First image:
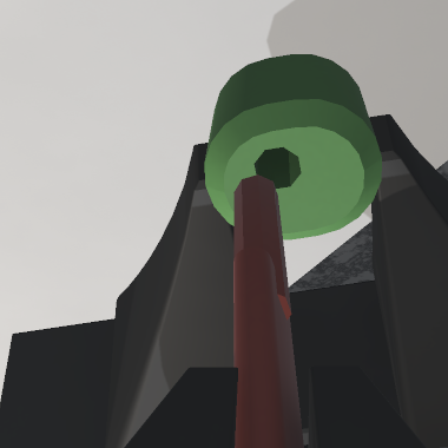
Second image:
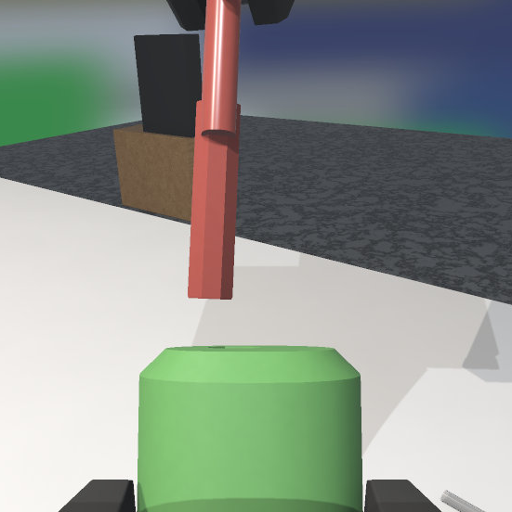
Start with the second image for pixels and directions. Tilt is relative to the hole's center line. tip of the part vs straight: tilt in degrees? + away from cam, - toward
+3°
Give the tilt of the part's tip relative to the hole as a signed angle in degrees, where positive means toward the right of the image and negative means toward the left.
-2°
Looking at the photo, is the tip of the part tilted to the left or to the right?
To the left.
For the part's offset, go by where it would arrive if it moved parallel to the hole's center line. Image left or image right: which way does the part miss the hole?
Image left
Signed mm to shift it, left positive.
-2 mm
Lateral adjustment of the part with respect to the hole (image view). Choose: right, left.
Right
